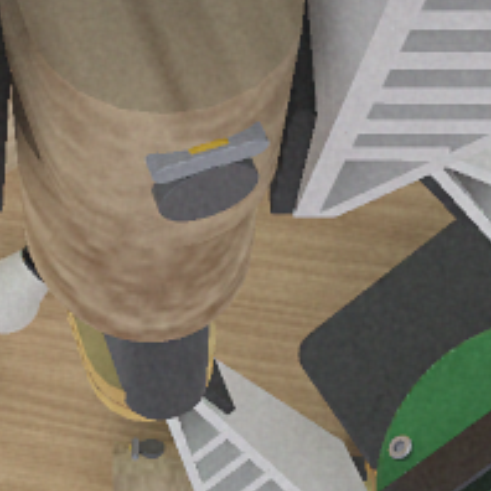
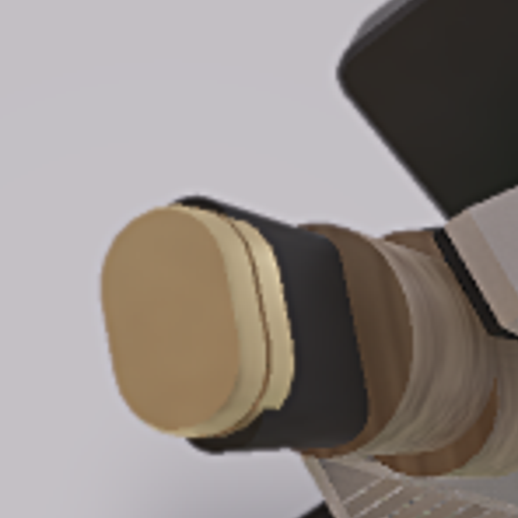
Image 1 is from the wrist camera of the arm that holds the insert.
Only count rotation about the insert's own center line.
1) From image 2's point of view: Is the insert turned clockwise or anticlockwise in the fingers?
clockwise
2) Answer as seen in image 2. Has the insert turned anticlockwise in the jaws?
no
